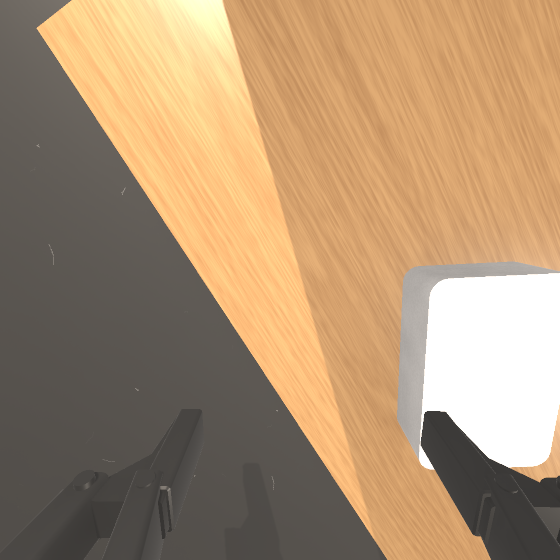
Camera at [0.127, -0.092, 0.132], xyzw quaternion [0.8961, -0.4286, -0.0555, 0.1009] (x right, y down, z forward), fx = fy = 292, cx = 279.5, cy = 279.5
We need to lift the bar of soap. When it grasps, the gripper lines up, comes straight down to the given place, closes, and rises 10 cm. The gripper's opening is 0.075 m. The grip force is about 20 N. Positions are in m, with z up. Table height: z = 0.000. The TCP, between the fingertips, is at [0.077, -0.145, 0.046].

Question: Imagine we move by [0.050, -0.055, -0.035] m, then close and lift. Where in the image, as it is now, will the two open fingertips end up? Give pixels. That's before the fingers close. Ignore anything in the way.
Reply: [384, 364] and [551, 365]

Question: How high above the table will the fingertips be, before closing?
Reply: 0.011 m

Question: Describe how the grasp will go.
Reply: It's held firmly, and lifts cleanly.

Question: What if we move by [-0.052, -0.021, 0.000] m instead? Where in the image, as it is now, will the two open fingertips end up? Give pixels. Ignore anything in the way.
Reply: [169, 543] and [363, 546]

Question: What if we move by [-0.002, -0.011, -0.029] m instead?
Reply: [239, 397] and [407, 398]
